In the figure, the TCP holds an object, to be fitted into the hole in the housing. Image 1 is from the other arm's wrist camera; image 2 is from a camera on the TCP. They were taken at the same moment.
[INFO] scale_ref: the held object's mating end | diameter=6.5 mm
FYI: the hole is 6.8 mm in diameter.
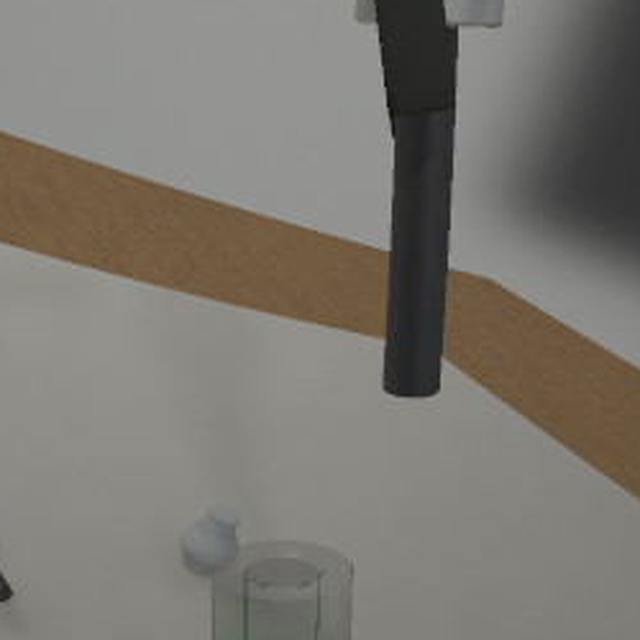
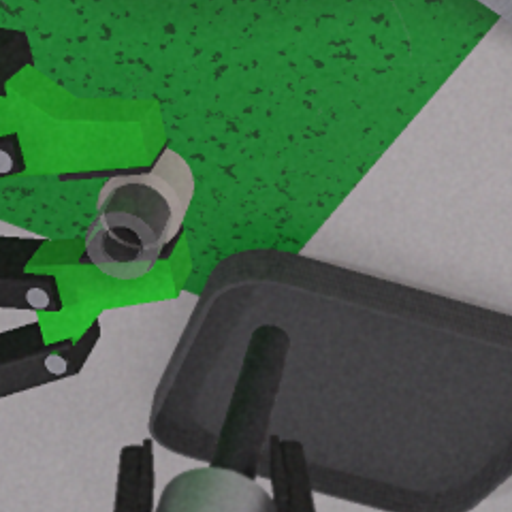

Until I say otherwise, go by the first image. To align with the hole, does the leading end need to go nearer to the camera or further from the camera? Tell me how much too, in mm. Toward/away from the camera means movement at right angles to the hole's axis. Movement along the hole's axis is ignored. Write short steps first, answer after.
The first image: leading end at [410, 388], hole at [282, 568]
The second image: leading end at [270, 341], hole at [121, 245]
Let g be the gap along the axis, d the offset away from the first image's camera, and s the offset to the right in the first image
s ≈ 12.5 mm
In the first image it looks 20.4 mm out along the axis: 0.89 g + 0.45 d - 0.03 s = 20.4
In the second image it looks 28.6 mm across the axis (right is positive): 0.86 d + 0.51 s = 28.6
Solving: g = 10.3 mm, d = 25.8 mm
So: nearer, 25.8 mm
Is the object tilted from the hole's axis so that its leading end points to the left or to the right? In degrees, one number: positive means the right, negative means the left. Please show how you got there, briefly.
Leading end at [410, 388]
20 mm back along its center line: [420, 216]
If it were straight, that would be at [414, 214]
The difference has a component of 5.5 px to the right
At about 9.1 px/mm, that's 5.5 / 9.1 = 0.6 mm
Its rear end leans asin(0.6 / 20) = 2° that way, so its leading end points to the left
So: -2
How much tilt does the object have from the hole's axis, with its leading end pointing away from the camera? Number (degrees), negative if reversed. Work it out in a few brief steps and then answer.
Leading end at [410, 388]
20 mm back along its center line: [420, 216]
If it were straight, that would be at [414, 214]
The difference has a component of 1.5 px nearer to the camera
At about 1.27 px/mm, that's 1.5 / 1.27 = 1.2 mm
Its rear end leans asin(1.2 / 20) = 3° that way, so its leading end points further from the camera
So: 3
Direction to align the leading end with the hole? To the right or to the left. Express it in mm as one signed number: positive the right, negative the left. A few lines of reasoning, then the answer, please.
Leading end at [410, 388], hole at [282, 568]
Gap along the axis ≈ 10.4 mm
Pushed straight in, it lands at [408, 472]
Its miss has a component of 121.8 px to the right
Scale that way ≈ 9.78 px/mm
Offset = 121.8 / 9.78 = 12.5 mm
So: -12.5
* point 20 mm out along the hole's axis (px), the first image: [284, 366]
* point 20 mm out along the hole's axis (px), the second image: [92, 303]
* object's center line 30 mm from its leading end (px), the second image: [235, 459]
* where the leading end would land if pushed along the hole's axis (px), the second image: [276, 309]
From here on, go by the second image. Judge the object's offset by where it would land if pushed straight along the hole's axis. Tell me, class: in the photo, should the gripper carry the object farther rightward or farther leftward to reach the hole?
It should carry it farther leftward.
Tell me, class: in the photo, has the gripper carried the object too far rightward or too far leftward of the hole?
It has carried it too far rightward.
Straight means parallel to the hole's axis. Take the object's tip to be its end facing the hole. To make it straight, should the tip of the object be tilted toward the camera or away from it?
The tip should be tilted 3° away from the camera.
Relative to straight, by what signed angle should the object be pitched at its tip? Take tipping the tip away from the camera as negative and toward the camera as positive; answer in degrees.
-3°
